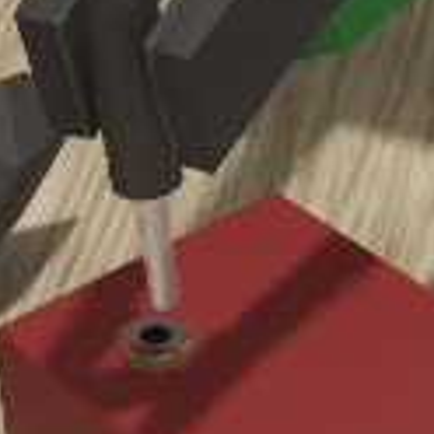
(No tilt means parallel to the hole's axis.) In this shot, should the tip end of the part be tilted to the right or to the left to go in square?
It should be tilted to the left.
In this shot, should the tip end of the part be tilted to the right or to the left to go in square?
It should be tilted to the left.
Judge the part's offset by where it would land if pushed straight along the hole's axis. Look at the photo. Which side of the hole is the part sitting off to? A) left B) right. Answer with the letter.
B
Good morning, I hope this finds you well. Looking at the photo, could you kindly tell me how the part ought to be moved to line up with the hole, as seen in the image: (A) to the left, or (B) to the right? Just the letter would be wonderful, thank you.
A
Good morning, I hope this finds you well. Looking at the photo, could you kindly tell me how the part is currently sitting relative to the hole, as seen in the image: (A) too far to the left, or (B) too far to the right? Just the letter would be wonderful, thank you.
B
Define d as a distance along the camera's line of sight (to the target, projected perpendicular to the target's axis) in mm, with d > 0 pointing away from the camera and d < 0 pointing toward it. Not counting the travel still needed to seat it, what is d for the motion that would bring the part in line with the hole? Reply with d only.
4.3
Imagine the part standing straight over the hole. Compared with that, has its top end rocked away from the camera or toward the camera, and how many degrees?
Away from the camera, 2.3 degrees.
